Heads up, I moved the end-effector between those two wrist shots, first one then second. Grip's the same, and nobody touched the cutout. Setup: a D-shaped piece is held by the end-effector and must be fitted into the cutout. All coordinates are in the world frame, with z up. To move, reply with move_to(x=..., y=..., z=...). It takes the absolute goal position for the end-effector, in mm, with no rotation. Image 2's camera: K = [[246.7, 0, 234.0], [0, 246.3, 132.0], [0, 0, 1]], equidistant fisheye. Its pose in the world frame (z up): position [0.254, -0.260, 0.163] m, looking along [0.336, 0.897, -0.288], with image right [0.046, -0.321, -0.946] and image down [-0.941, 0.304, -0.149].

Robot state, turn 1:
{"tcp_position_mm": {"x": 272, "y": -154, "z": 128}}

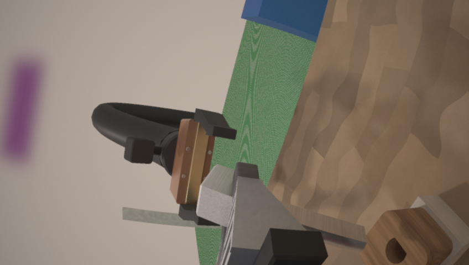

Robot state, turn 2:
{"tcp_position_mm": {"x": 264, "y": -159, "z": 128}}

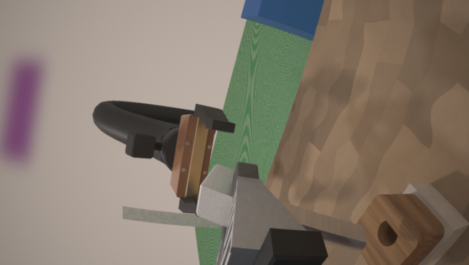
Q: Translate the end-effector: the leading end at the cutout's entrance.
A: move_to(x=265, y=-160, z=110)
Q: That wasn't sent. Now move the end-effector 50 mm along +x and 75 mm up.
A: move_to(x=314, y=-159, z=203)
